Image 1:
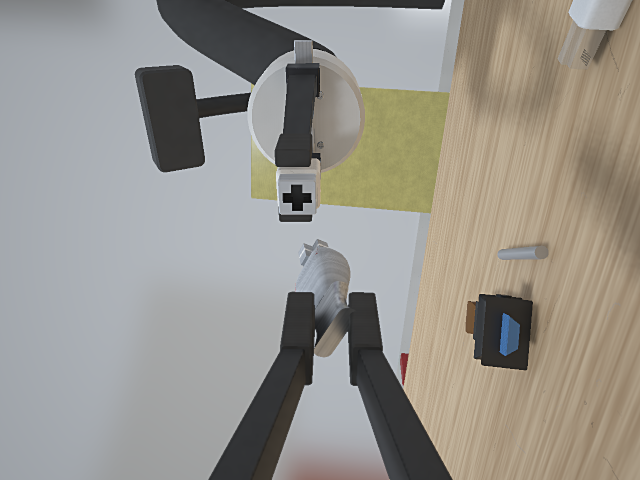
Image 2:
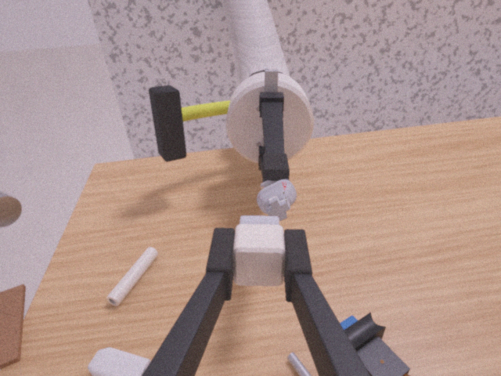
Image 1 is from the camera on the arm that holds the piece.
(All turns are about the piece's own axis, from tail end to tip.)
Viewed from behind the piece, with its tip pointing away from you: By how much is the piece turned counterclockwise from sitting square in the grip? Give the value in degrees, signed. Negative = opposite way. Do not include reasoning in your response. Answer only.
-28.9
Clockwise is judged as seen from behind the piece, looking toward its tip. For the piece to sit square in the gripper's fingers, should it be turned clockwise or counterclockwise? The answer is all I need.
counterclockwise
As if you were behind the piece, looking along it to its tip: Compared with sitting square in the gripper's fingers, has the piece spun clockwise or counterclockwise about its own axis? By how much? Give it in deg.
clockwise, 28.9°
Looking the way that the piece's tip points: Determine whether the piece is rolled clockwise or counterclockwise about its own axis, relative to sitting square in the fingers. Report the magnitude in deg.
clockwise, 28.9°
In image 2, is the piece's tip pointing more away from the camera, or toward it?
toward
